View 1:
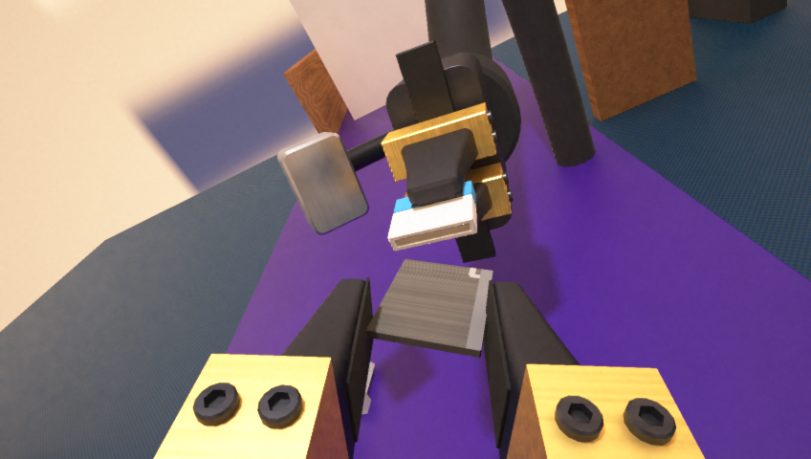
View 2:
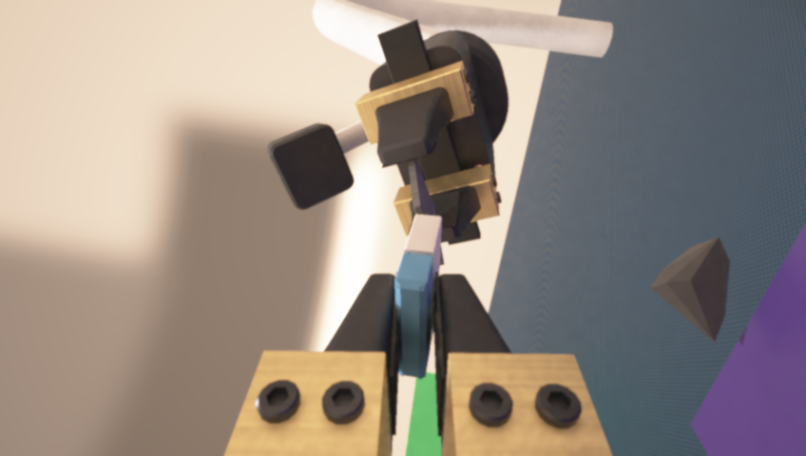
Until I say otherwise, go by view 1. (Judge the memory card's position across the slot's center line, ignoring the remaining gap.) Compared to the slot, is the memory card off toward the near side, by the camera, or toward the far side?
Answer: Toward the near side, 4.3 mm.

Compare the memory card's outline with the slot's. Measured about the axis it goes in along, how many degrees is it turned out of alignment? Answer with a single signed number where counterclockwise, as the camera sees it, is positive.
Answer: -18.5 degrees

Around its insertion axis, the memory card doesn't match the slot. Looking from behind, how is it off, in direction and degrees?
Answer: Clockwise by 18.5°

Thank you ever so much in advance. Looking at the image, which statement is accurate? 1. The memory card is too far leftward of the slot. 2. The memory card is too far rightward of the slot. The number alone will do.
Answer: 2

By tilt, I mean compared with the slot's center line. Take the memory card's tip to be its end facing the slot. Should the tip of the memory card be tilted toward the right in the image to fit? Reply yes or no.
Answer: no

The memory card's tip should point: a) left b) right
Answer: a

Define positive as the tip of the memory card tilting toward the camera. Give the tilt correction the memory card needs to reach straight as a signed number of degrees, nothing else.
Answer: 11.4

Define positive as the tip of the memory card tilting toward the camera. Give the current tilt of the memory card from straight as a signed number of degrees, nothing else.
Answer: -11.4
